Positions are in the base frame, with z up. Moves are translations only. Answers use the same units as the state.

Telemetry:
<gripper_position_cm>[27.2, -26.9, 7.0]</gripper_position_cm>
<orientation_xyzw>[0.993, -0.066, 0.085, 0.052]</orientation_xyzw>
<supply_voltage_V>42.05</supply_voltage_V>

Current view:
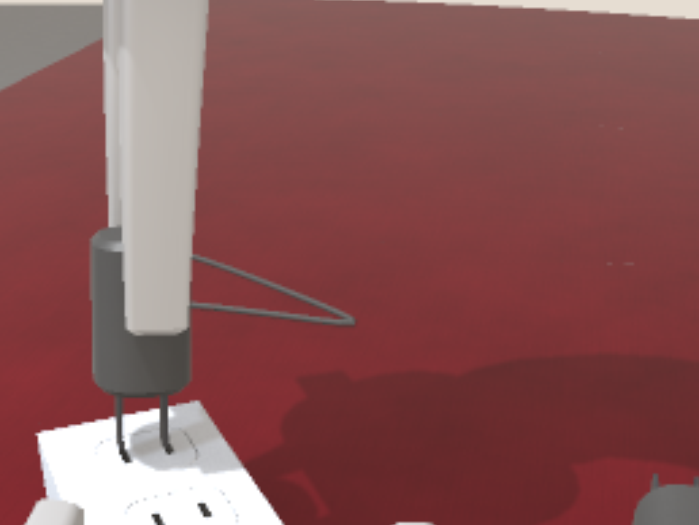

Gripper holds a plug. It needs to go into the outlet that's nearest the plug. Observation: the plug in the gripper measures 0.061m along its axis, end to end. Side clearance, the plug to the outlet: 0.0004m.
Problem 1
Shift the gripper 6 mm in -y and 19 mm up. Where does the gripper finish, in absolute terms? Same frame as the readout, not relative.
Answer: [27.2, -27.5, 8.9]
